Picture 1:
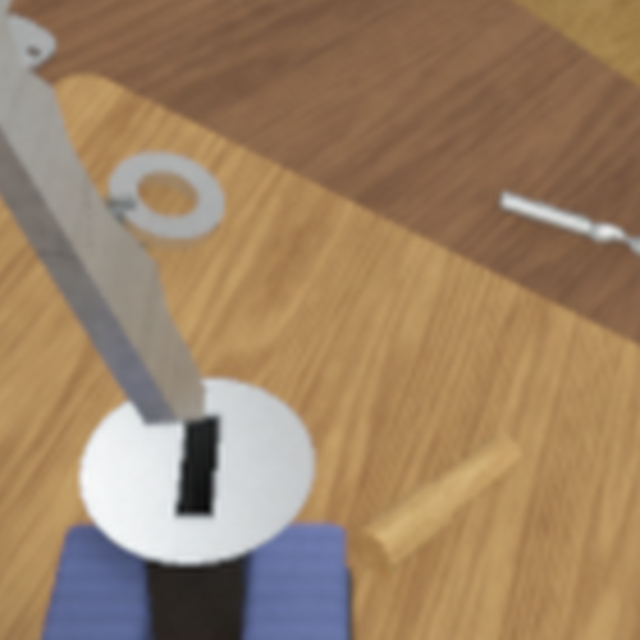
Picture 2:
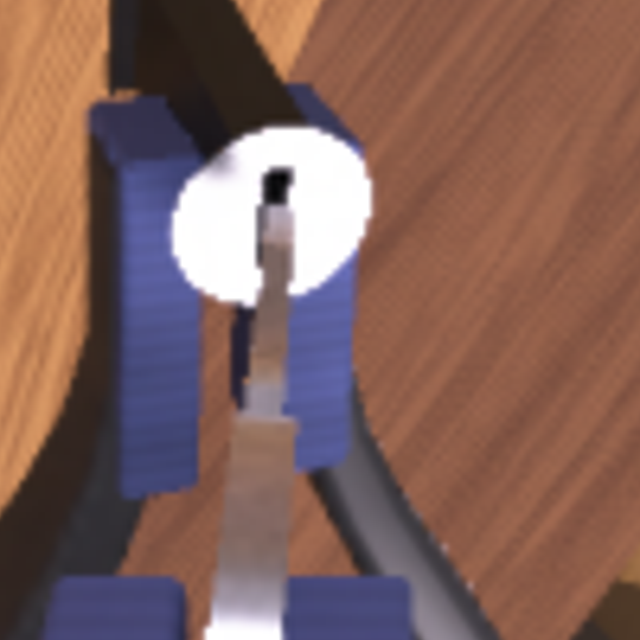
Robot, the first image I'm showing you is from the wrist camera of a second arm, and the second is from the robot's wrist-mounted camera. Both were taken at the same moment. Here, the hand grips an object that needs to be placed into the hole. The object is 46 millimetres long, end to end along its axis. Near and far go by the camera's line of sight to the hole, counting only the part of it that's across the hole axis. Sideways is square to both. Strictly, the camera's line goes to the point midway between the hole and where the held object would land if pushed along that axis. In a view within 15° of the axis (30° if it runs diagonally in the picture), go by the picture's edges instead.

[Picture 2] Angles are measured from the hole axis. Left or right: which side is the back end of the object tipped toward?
Left

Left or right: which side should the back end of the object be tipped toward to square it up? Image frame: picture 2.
Right

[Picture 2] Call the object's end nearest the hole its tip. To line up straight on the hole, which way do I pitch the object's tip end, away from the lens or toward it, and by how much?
Toward the lens, 9.9°

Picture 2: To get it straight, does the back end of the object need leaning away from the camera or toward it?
Away from the camera

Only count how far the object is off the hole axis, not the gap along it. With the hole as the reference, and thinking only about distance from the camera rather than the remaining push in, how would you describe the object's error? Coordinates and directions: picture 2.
Closer to the camera than the target

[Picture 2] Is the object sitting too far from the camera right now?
No

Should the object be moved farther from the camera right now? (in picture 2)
Yes
